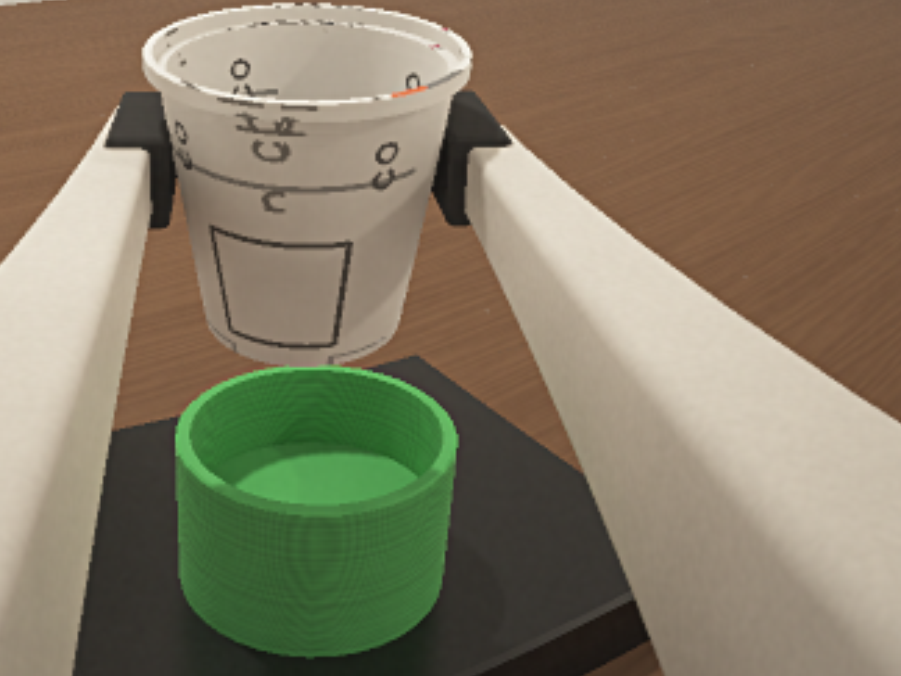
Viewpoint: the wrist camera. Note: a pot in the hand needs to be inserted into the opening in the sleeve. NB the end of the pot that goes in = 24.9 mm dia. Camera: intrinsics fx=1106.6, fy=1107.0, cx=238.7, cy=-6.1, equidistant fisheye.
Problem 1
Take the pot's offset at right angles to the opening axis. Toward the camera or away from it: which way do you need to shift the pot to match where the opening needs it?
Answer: Away
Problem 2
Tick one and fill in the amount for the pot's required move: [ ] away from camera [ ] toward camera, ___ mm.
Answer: Away from camera, 12 mm
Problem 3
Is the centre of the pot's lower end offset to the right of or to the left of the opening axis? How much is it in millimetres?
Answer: Left, 2 mm
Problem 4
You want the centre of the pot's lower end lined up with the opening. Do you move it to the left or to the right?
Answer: Right
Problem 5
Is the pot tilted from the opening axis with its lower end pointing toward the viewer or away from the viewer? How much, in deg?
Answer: Away, 5°
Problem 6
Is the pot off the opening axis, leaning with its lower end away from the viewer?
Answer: Yes
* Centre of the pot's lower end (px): (302, 313)
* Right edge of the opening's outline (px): (442, 431)
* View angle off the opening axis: 57°
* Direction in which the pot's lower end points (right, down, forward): [0.01, 0.97, 0.25]
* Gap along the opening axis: 26 mm
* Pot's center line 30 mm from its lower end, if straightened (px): (307, 90)
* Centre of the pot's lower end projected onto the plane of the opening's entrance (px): (298, 475)
